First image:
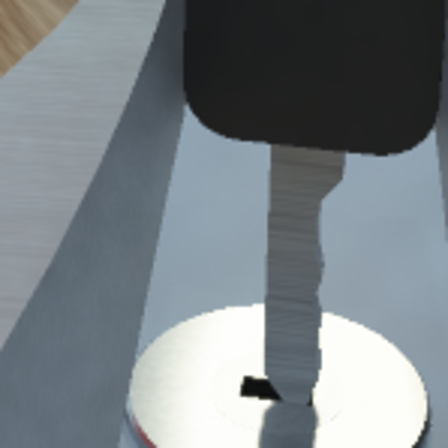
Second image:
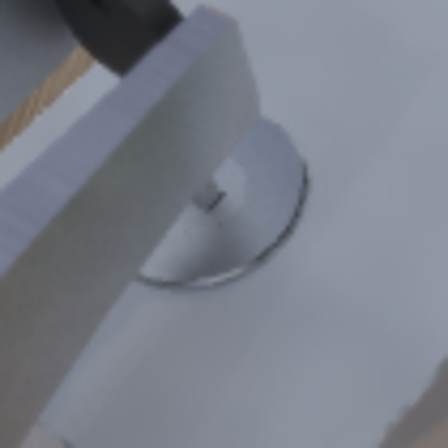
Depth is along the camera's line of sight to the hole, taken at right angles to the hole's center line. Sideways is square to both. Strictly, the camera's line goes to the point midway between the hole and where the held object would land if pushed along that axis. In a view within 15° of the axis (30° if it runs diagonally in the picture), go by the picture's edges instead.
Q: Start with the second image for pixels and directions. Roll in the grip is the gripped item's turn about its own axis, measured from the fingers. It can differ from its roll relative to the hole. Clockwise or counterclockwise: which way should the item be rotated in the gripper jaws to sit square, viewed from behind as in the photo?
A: Counterclockwise
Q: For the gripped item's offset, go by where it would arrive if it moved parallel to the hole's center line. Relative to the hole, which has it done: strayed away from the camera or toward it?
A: toward
